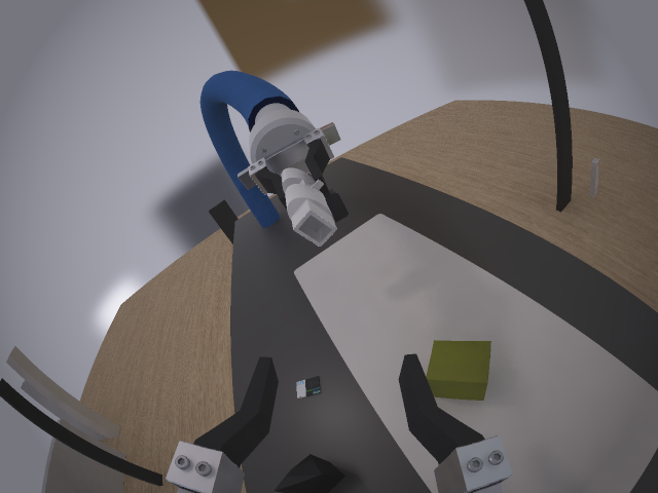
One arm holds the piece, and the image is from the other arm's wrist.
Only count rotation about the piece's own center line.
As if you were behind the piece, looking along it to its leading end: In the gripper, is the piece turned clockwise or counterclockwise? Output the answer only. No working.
clockwise
